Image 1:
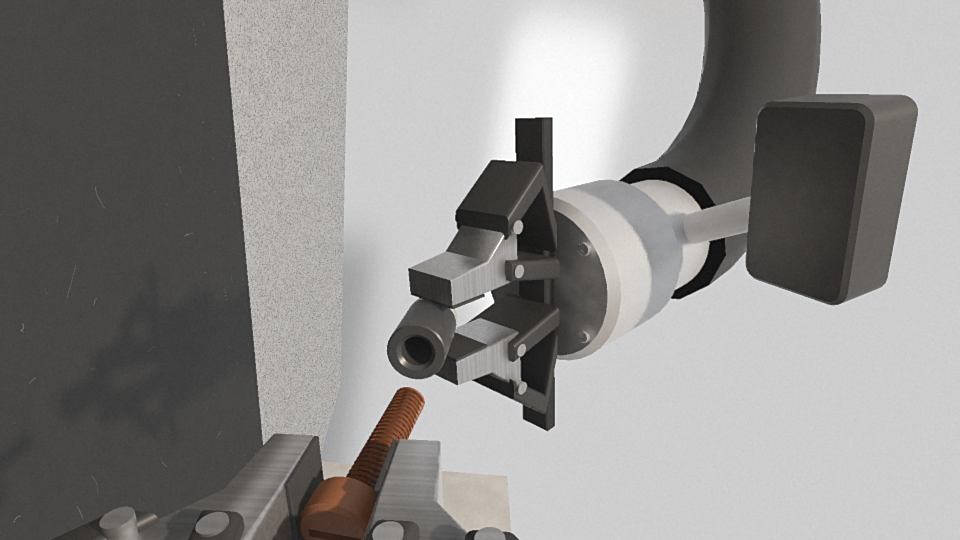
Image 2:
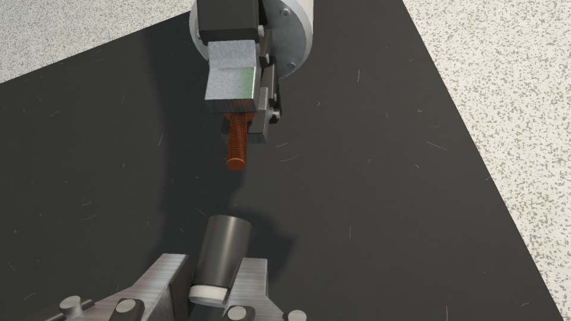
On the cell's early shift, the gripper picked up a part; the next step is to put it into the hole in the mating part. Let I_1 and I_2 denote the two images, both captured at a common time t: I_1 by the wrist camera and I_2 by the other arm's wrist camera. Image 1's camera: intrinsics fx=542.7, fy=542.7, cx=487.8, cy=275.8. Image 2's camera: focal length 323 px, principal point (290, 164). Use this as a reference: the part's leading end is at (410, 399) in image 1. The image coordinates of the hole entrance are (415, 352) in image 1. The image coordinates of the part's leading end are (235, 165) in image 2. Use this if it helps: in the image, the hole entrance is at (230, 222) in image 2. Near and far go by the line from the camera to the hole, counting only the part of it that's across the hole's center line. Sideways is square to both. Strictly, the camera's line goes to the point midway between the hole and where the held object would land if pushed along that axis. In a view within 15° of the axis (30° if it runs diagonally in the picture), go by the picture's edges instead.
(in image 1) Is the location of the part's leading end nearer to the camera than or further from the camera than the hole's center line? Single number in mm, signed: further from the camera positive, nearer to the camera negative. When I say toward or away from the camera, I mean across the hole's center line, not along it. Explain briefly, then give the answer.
Image 1: tip at (410, 399), hole at (415, 352)
Image 2: tip at (235, 165), hole at (230, 222)
Let g be the gap along the axis, d the offset away from image 1's camera, and s the offset to the right in image 1
s ≈ 3.8 mm
In image 1 it looks 10.6 mm out along the axis: 0.44 g + 0.9 d - 0.02 s = 10.6
In image 2 it looks 23.1 mm out along the axis: 0.95 g - 0.2 d + 0.22 s = 23.1
Solving: g = 23.5 mm, d = 0.4 mm
So: 0.4
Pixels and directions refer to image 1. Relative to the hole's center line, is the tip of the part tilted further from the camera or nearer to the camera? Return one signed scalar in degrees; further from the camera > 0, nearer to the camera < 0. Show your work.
Tip at (410, 399)
30 mm back along its center line: (357, 495)
If it were straight, that would be at (377, 474)
The difference has a component of 30.5 px further from the camera
At about 4.36 px/mm, that's 30.5 / 4.36 = 7.0 mm
Its back end leans asin(7.0 / 30) = 13° that way, so its tip points nearer to the camera
So: -13
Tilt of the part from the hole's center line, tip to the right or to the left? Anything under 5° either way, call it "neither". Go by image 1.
neither
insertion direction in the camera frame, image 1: [0.07, -0.26, 0.96]
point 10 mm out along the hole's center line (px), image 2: (236, 198)
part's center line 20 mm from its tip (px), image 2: (237, 130)
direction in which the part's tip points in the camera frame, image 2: [0.06, 0.78, -0.63]
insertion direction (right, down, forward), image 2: [-0.12, 0.87, -0.49]
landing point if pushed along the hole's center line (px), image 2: (223, 219)
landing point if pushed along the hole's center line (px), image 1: (427, 359)
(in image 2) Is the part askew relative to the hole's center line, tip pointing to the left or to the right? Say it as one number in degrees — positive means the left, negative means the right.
-7
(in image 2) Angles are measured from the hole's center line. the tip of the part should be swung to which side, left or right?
left
